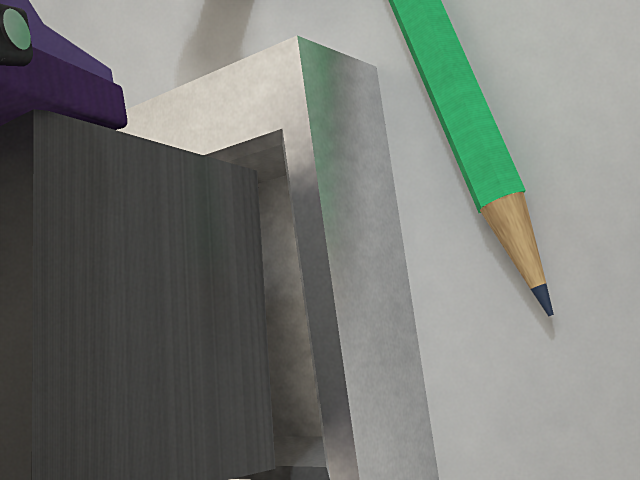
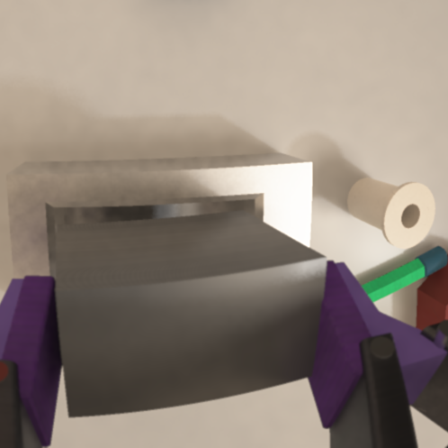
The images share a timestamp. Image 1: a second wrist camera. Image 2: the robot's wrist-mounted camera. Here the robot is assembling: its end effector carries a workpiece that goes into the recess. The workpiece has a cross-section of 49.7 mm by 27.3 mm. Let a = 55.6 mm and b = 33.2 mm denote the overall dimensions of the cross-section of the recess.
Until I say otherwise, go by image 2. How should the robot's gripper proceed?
Tilt the workpiece's tail end 6 degrees to the left, pivoting on its leading end. Then guide it straight in.
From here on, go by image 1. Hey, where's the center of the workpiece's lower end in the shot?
(208, 322)
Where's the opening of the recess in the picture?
(225, 313)
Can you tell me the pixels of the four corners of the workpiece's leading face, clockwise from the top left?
(153, 203), (257, 170), (275, 468), (161, 466)
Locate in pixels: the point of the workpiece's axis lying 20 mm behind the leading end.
(114, 320)
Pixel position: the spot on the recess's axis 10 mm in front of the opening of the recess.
(185, 318)
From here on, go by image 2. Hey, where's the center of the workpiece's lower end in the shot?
(155, 267)
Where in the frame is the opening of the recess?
(158, 264)
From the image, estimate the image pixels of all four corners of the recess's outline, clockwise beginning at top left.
(53, 209), (257, 200), (252, 309), (60, 319)
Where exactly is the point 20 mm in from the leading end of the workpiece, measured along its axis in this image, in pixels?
(173, 298)
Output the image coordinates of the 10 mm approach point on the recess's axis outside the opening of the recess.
(161, 278)
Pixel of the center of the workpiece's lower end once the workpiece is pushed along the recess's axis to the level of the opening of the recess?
(153, 262)
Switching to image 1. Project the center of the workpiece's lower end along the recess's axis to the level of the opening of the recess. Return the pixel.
(224, 320)
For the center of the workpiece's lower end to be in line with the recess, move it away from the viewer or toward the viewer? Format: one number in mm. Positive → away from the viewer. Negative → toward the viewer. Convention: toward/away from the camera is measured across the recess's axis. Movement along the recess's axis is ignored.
-1
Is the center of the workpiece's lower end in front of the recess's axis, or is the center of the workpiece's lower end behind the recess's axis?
behind
